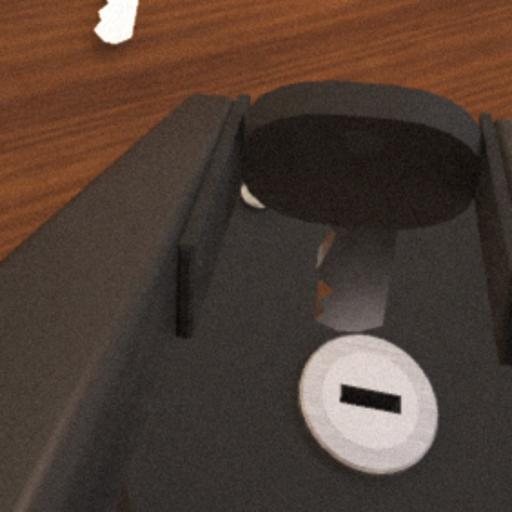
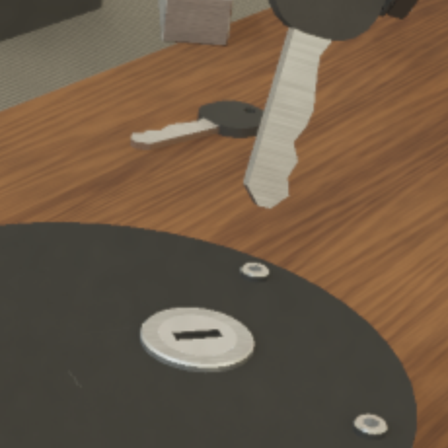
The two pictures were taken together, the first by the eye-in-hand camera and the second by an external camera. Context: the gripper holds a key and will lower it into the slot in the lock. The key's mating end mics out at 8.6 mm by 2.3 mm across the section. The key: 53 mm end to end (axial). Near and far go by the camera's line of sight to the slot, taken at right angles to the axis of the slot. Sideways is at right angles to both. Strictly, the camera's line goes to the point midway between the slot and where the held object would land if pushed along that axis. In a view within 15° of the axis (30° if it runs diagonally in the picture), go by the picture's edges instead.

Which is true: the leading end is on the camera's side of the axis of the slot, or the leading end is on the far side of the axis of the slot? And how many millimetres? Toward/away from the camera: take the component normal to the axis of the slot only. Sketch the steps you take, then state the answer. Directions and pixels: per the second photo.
The second photo: leading end at [261, 205], slot at [197, 334]
The first photo: leading end at [347, 321], slot at [370, 399]
Let g be the gap along the axis, d the offset away from the second photo's camera, and s the offset to the right in the second photo
s ≈ 8.2 mm
In the second photo it looks 24.8 mm out along the axis: 0.86 g + 0.5 d - 0.01 s = 24.8
In the first photo it looks 5.8 mm out along the axis: 0.56 g - 0.83 d - 0.07 s = 5.8
Solving: g = 24.0 mm, d = 8.5 mm
Final answer: 8.5 mm to the far side

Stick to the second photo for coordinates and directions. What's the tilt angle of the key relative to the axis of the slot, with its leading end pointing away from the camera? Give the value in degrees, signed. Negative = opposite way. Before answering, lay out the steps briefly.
If it were straight, the key would be seen about 65° from end-on
It's seen about 84° from end-on
Its rear end leans 84 - 65 = 19° away from the camera, so its leading end points towards the camera
Final answer: -19

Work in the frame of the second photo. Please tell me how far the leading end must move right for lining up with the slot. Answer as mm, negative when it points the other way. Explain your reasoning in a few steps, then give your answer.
Leading end at [261, 205], slot at [197, 334]
Gap along the axis ≈ 23.9 mm
Pushed straight in, it lands at [244, 319]
Its miss has a component of 44.1 px right
Scale that way ≈ 5.37 px/mm
Offset = 44.1 / 5.37 = 8.2 mm
Final answer: -8.2

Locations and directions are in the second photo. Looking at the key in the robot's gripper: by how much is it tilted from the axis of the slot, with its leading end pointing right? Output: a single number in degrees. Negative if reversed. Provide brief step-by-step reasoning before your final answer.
Leading end at [261, 205]
30 mm back along its center line: [310, 43]
If it were straight, that would be at [285, 47]
The difference has a component of 25.2 px right
At about 5.79 px/mm, that's 25.2 / 5.79 = 4.4 mm
Its rear end leans asin(4.4 / 30) = 8° that way, so its leading end points left
Final answer: -8
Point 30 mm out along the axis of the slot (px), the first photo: [445, 282]
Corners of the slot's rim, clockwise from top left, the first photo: [340, 383], [400, 395], [400, 414], [339, 402]
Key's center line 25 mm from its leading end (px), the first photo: [354, 238]
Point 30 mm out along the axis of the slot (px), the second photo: [217, 187]
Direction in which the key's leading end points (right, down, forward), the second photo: [-0.26, 0.94, 0.21]
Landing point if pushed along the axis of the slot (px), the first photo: [295, 413]

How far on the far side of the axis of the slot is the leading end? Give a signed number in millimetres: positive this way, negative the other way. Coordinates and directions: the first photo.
-8.8

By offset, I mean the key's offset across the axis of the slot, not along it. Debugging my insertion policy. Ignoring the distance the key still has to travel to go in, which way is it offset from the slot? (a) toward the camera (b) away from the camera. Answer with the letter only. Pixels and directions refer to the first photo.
a
